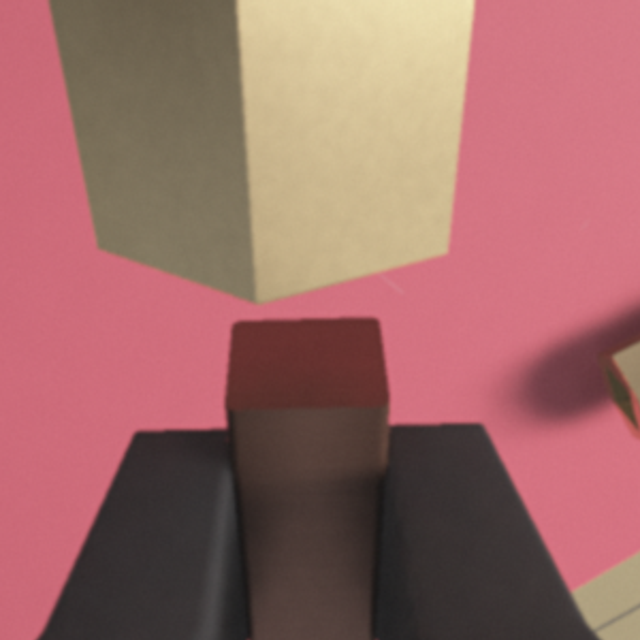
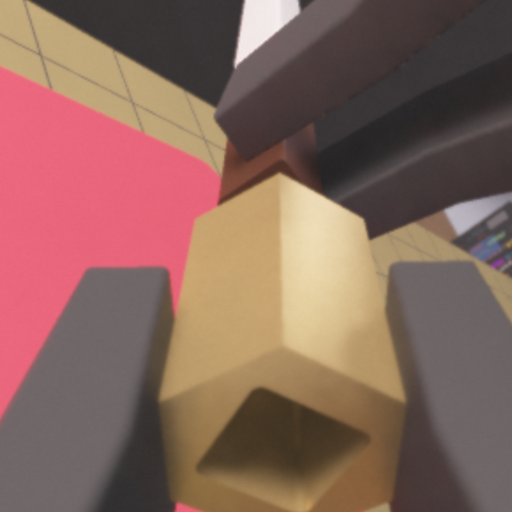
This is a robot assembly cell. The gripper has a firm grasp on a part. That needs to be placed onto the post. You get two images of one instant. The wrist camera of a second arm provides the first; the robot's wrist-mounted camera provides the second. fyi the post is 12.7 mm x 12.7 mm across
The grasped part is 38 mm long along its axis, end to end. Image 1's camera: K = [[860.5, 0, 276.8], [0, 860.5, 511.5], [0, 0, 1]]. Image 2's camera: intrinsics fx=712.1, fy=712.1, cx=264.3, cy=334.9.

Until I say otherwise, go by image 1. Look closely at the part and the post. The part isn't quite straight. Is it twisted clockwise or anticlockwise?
anticlockwise

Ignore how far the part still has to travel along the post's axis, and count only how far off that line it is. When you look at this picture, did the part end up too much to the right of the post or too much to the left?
left
